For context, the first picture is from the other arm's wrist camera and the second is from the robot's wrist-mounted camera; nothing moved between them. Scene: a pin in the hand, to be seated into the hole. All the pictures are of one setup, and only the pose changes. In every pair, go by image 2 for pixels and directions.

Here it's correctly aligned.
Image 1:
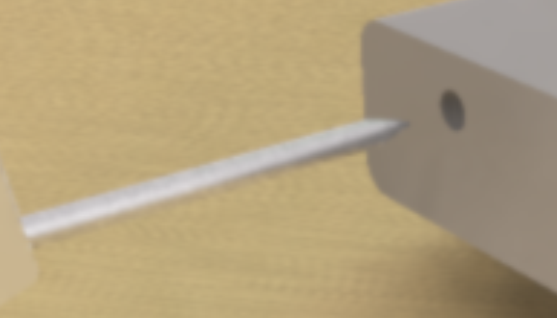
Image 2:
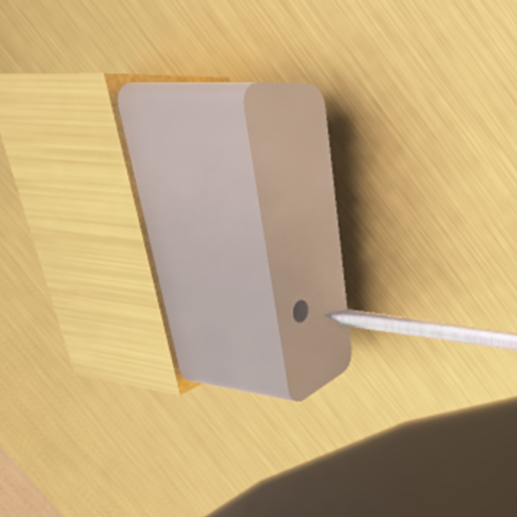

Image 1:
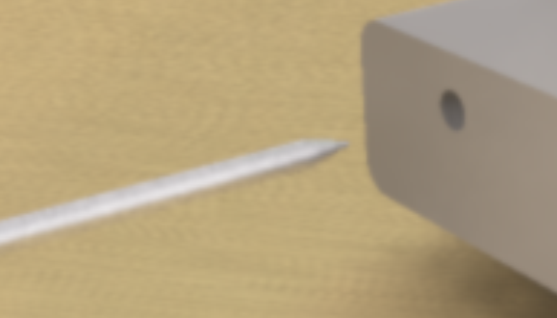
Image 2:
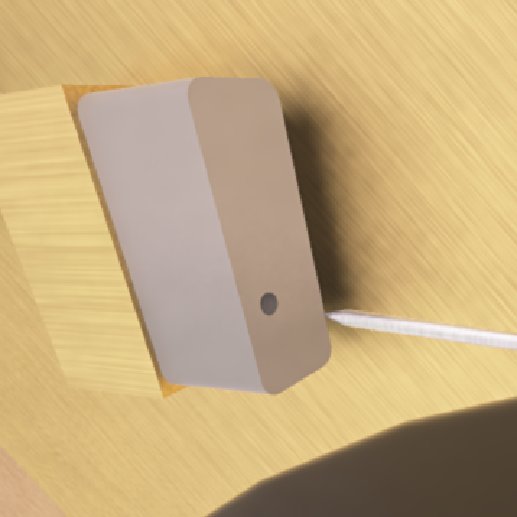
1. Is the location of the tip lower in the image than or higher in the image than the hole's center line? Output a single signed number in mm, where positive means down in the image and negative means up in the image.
2.0
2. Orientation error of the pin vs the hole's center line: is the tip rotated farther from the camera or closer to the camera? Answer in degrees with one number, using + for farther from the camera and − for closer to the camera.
-3.5
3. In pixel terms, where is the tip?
(325, 314)
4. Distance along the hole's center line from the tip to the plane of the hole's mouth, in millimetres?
14.1 mm

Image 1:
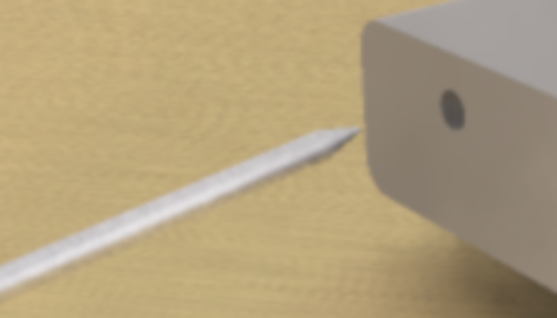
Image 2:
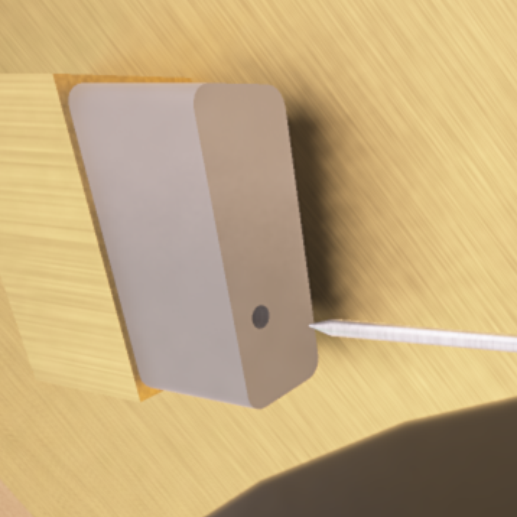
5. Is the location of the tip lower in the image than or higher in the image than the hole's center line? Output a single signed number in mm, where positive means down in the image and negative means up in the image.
0.3
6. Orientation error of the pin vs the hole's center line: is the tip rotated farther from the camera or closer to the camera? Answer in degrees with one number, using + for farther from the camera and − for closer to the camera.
-6.8
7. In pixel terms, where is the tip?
(309, 325)
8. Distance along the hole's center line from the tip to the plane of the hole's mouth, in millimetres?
14.0 mm
